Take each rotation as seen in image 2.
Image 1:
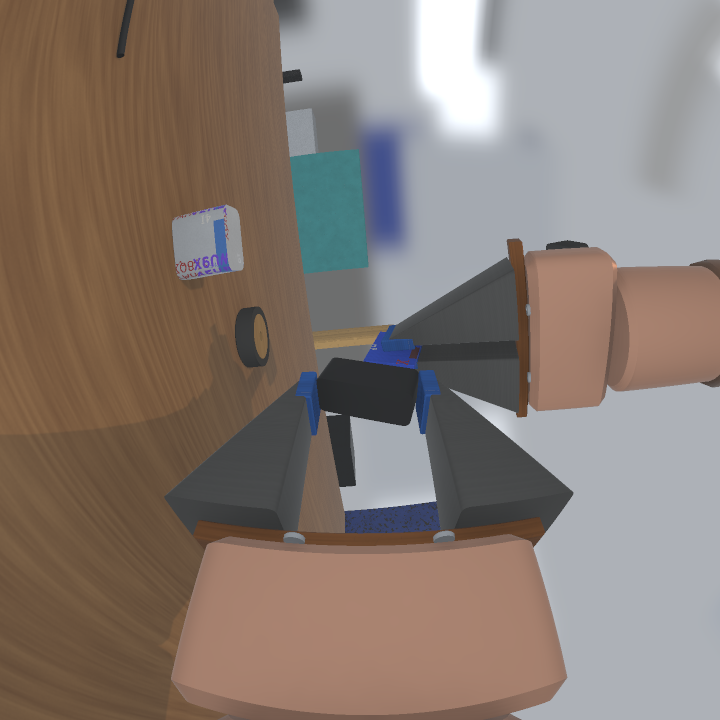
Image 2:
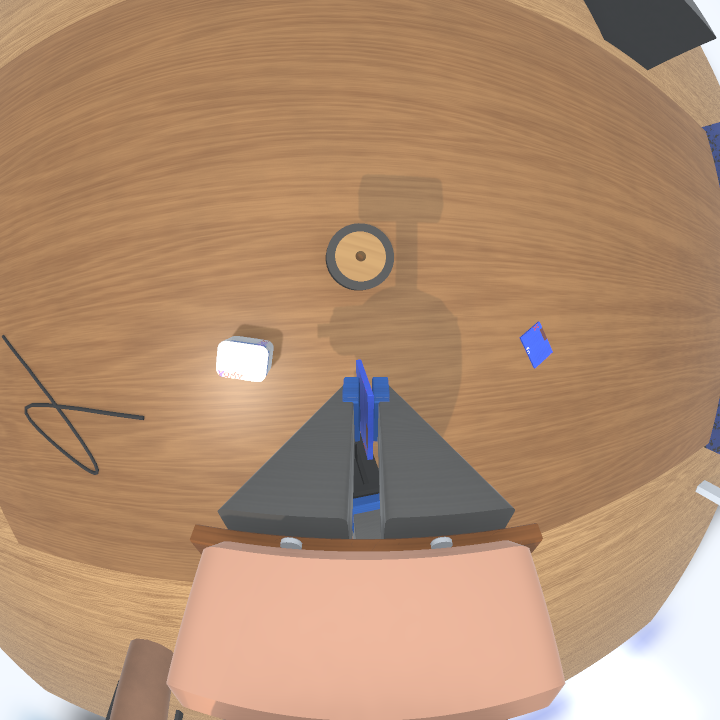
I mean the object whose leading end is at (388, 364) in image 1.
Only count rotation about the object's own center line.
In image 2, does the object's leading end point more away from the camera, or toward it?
Away

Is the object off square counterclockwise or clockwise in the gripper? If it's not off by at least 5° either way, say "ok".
Counterclockwise

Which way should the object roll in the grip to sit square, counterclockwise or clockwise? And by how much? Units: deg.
11° clockwise

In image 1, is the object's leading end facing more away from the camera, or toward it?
Toward
